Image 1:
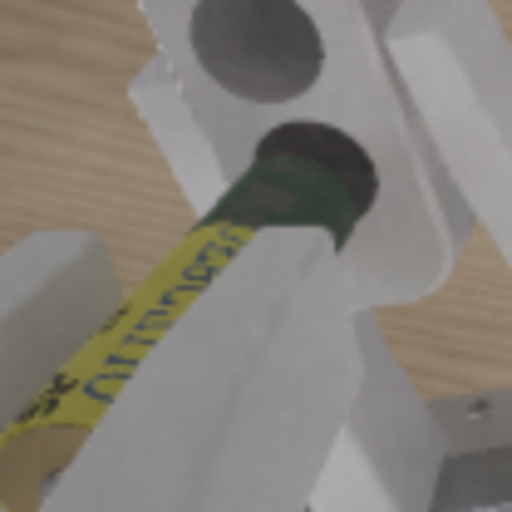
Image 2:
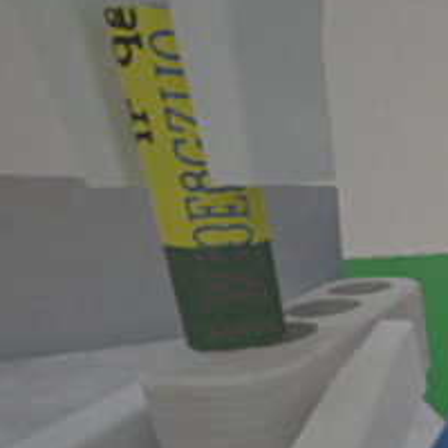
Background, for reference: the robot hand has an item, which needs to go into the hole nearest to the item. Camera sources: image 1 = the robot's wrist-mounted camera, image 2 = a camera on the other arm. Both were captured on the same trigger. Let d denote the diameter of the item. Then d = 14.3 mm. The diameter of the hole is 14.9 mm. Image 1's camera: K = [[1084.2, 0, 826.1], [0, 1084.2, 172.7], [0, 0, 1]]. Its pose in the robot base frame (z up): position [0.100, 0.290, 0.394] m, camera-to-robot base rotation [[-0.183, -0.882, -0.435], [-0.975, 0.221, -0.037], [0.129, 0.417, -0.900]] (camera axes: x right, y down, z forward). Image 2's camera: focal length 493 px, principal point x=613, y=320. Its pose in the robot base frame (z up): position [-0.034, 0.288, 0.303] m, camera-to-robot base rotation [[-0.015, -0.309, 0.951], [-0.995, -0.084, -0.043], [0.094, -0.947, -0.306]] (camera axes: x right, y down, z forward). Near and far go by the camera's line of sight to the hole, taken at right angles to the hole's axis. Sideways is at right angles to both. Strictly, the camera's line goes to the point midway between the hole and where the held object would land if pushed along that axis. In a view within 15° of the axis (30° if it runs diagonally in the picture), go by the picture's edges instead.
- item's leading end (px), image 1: x=297, y=206
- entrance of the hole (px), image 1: x=315, y=176
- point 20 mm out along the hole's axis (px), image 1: x=242, y=259
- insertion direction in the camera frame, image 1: [-0.04, -0.44, 0.90]
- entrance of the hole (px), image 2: x=272, y=334
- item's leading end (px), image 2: x=239, y=338
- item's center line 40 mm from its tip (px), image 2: x=187, y=93
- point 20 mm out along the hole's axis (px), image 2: x=247, y=225
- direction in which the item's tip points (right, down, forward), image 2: [-0.04, 0.95, 0.32]
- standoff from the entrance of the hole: 0.4 mm
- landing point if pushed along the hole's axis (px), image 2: x=240, y=340
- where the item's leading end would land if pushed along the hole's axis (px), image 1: x=298, y=204

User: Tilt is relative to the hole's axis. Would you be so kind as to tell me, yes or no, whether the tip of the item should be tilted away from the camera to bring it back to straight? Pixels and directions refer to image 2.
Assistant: No

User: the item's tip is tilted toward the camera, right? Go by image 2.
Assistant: no

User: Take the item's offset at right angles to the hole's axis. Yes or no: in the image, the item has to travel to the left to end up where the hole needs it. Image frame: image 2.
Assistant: No

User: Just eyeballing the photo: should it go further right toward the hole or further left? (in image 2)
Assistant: It should go further right.

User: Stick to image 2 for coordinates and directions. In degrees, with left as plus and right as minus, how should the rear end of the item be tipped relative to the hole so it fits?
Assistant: +1.7°
